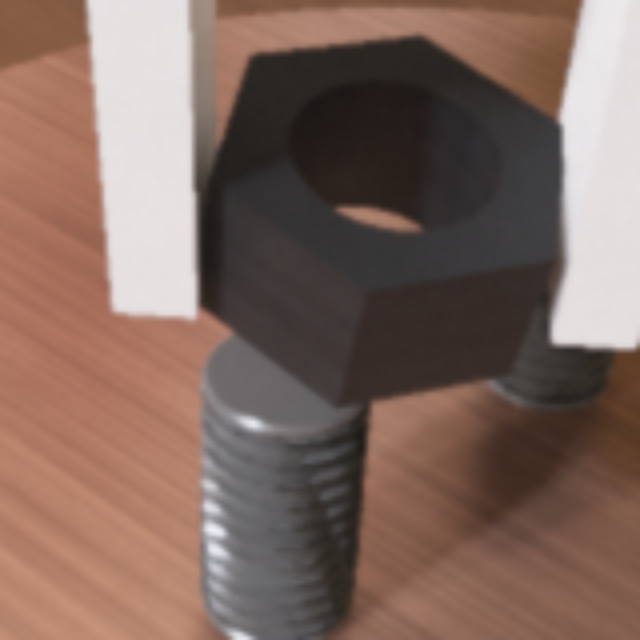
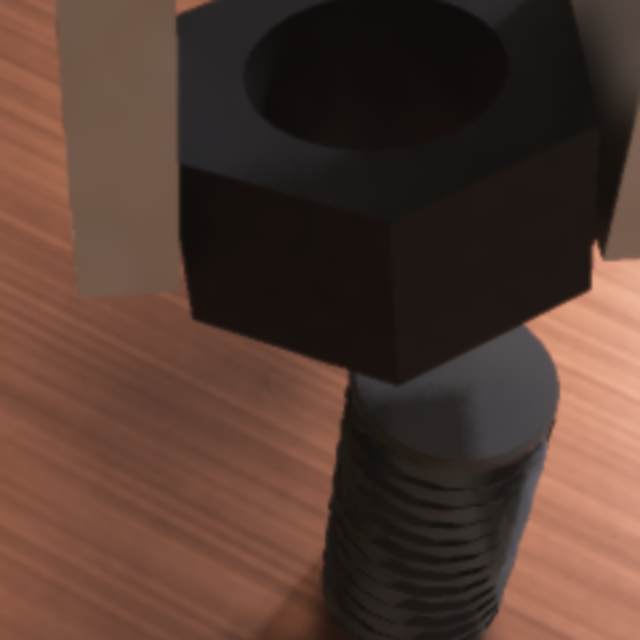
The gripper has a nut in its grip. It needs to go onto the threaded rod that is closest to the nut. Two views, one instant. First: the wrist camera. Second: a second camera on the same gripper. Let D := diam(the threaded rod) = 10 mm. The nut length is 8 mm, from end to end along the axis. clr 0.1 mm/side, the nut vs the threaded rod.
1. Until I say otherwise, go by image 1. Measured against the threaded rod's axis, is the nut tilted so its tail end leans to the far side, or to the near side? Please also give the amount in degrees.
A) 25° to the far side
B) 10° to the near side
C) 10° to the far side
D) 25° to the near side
B
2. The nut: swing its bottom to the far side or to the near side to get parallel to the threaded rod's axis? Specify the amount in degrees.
Near side, 10°
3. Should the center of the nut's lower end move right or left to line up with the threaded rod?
Left
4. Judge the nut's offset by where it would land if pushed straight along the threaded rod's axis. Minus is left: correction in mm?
-3.7 mm
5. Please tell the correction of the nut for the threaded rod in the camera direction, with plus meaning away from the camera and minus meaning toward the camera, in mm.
+1.8 mm
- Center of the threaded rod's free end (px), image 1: (288, 372)
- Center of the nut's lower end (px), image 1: (364, 277)
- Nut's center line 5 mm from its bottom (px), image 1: (382, 206)
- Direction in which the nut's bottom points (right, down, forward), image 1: [-0.14, 0.60, 0.78]
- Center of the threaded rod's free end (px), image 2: (455, 376)
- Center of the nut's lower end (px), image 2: (384, 235)
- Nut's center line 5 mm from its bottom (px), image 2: (378, 140)
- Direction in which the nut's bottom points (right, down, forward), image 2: [0.08, 0.69, 0.72]
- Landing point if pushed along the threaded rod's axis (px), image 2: (367, 351)
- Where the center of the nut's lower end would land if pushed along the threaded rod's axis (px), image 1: (354, 397)
